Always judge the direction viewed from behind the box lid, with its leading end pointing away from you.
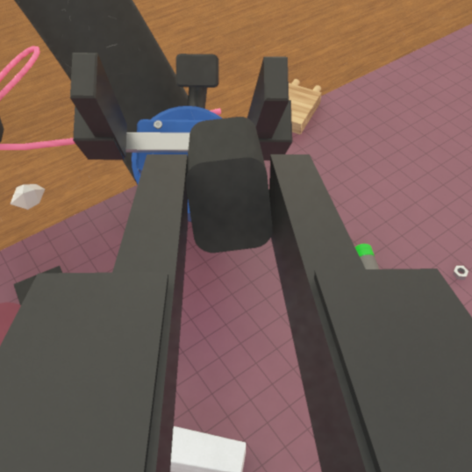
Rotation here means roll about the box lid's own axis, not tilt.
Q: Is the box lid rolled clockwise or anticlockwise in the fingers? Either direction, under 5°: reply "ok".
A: Anticlockwise
